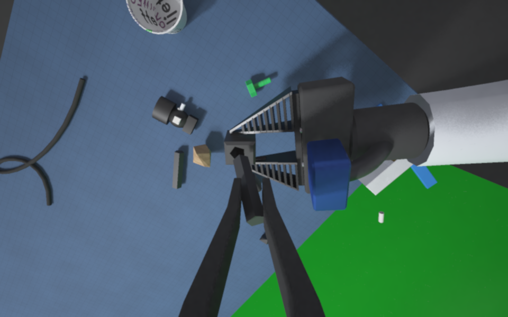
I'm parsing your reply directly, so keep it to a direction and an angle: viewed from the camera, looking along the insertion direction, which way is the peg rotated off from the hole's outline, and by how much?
clockwise 8°
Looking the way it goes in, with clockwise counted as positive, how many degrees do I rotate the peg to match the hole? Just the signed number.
-8
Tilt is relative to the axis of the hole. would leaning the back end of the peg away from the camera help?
no
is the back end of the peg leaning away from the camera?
yes
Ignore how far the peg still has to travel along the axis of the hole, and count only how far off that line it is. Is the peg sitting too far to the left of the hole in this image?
No
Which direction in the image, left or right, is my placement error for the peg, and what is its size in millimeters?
Right, 3.5 mm
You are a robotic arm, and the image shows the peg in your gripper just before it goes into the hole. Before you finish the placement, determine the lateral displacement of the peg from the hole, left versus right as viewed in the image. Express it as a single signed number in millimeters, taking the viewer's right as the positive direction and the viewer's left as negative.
+3.5 mm
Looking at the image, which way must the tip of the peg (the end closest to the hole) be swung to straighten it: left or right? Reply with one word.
right
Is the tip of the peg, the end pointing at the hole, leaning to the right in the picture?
No
